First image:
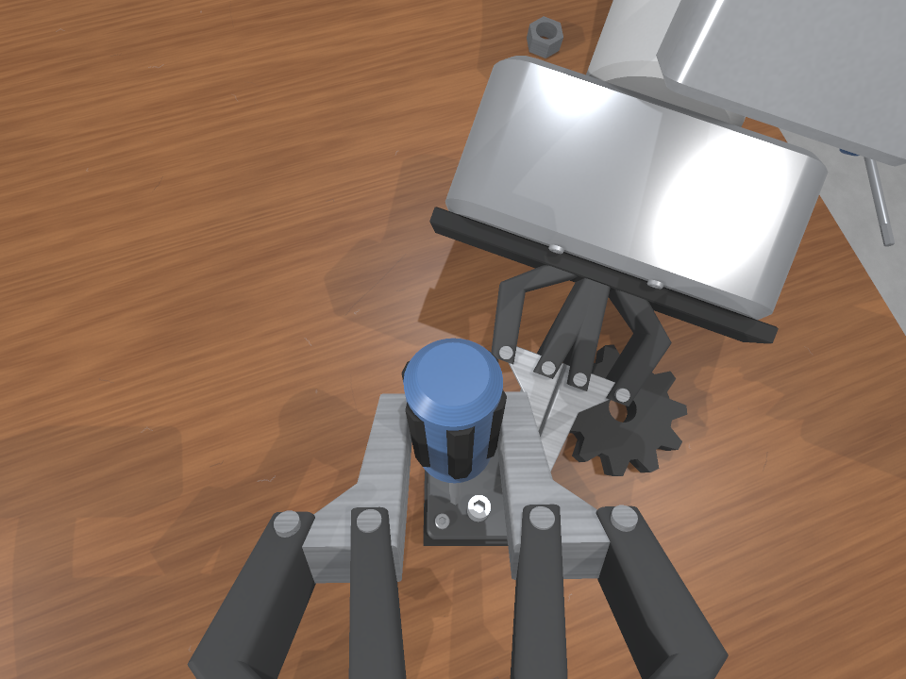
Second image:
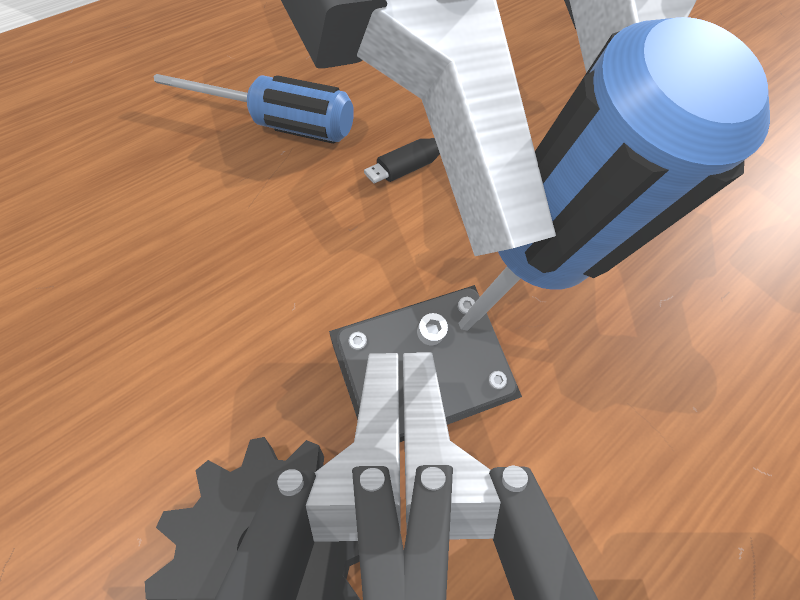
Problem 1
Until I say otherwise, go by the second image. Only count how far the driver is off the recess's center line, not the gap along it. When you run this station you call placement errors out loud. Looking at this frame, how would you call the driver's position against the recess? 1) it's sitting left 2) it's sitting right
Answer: 2
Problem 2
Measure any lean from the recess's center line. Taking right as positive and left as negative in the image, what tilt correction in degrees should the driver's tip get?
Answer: 4°
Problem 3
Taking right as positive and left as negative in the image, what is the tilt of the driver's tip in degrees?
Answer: -4°
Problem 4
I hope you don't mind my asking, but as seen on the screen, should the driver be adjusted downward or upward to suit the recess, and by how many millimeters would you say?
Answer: Downward, 0.8 mm
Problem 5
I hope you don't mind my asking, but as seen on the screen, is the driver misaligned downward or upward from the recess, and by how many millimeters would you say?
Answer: Upward, 0.8 mm
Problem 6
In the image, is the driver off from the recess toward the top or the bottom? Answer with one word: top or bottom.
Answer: top
